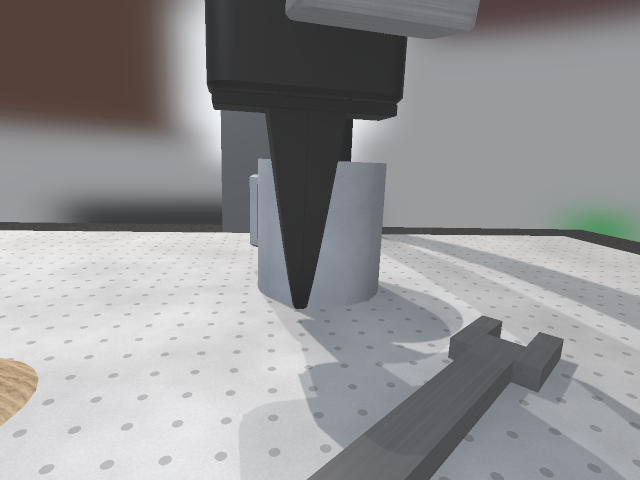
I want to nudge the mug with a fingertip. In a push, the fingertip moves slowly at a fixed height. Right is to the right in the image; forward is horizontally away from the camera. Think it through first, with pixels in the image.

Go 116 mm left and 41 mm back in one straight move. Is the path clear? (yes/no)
Path of the gripper's tip: (299, 307) to (43, 332)
Height above the table: 6 mm to 6 mm
Nothing is in the way.
Answer: yes
